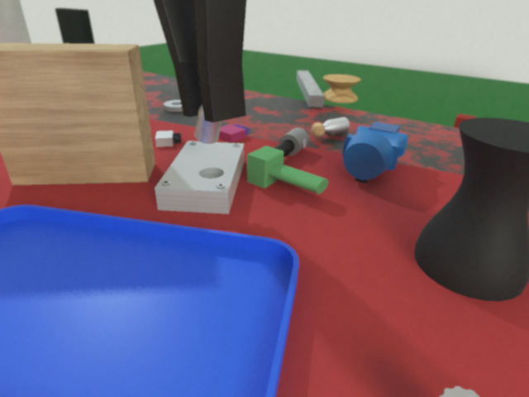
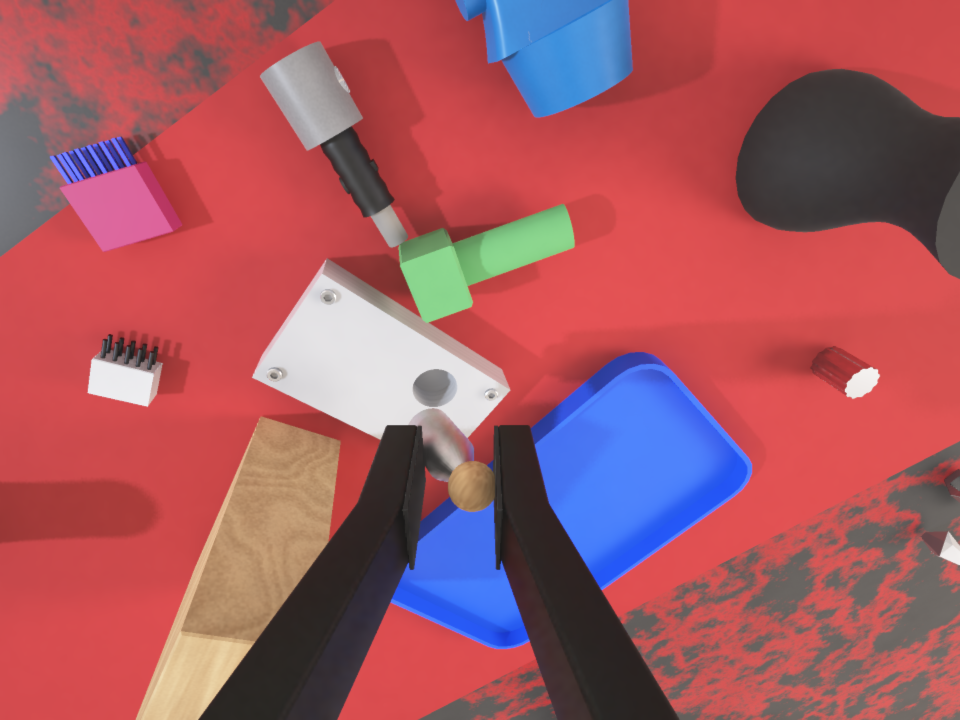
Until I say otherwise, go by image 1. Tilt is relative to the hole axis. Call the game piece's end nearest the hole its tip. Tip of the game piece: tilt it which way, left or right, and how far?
11.9° to the right
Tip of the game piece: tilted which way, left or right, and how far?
11.9° to the left
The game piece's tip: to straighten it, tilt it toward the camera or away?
Toward, by 14.1°.
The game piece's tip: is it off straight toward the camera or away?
Away, by 14.1°.
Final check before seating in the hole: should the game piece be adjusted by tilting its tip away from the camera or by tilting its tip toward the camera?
It should be adjusted by tilting its tip 14.1° toward the camera.
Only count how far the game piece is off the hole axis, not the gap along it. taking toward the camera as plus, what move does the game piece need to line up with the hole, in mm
+4 mm
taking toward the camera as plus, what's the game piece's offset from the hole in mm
-4 mm
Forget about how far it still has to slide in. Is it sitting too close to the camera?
No
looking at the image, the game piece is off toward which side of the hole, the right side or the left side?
the left side
